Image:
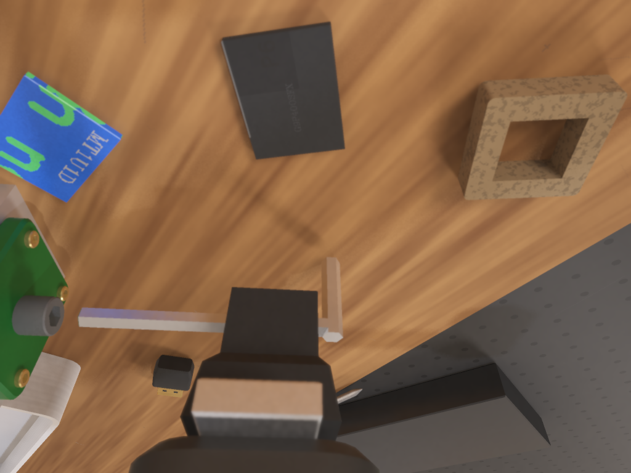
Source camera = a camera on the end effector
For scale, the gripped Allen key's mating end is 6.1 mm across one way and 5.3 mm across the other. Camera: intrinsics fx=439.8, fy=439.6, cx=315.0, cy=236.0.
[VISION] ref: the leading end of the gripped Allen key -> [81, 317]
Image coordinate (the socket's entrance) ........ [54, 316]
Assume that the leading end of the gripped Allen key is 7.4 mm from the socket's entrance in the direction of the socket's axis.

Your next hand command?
It's lined up and straight, so guide it straight in.
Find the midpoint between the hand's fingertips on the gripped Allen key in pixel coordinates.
[274, 312]
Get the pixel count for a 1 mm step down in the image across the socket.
3.6
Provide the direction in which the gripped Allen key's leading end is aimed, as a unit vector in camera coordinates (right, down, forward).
[-1.00, -0.05, -0.05]
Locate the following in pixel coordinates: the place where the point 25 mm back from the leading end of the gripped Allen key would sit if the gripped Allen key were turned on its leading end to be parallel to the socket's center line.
[171, 321]
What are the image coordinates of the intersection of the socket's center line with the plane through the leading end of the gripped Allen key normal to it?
[81, 317]
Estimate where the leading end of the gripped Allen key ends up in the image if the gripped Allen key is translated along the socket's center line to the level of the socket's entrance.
[54, 316]
